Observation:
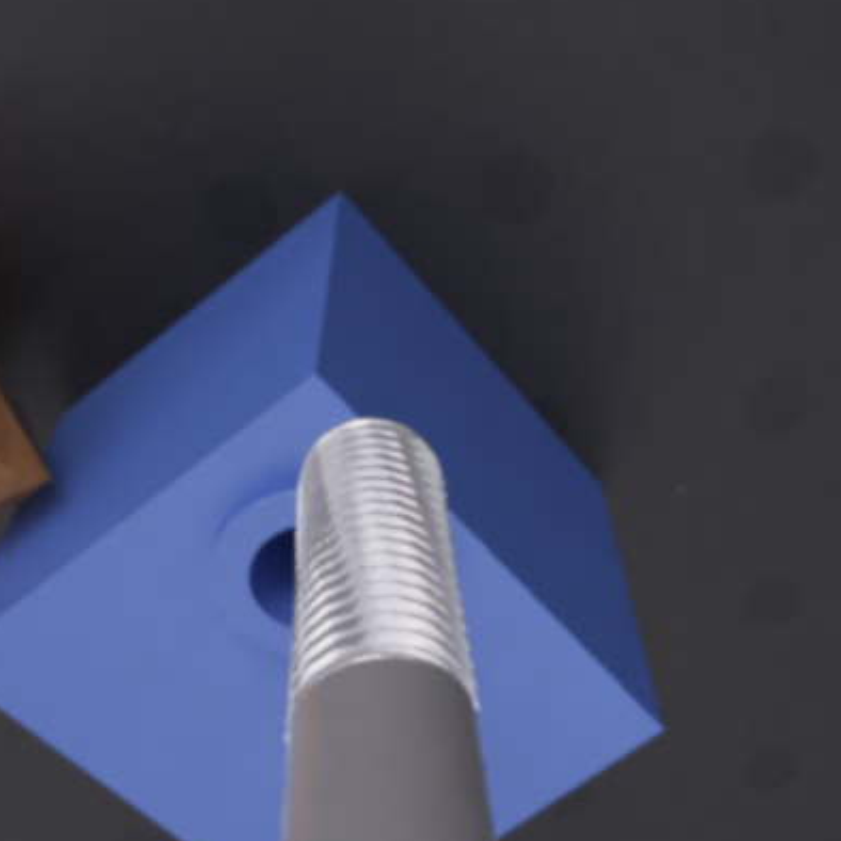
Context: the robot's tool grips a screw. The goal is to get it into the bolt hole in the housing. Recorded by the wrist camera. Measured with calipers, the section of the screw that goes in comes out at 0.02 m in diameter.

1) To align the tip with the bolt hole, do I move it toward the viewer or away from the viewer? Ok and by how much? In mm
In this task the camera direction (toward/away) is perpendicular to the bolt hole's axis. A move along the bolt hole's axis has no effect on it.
Away, 30.9 mm
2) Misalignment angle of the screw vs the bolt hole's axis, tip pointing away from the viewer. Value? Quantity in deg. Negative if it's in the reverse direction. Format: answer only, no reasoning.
2.8
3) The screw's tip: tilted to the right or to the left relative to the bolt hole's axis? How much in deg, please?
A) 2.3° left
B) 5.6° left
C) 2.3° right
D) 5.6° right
A
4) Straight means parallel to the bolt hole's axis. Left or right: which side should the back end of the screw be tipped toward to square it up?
Left
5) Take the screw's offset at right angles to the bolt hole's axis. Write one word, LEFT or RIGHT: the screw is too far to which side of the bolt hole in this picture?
RIGHT
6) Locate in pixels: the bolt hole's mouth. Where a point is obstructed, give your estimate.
(314, 579)
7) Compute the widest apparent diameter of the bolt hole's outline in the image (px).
131 px
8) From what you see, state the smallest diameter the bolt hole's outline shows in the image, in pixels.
107 px
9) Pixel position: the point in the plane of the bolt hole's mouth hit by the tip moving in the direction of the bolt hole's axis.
(374, 415)
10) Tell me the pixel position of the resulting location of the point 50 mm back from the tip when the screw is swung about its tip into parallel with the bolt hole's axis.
(361, 701)
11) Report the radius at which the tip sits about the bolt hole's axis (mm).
31.7 mm
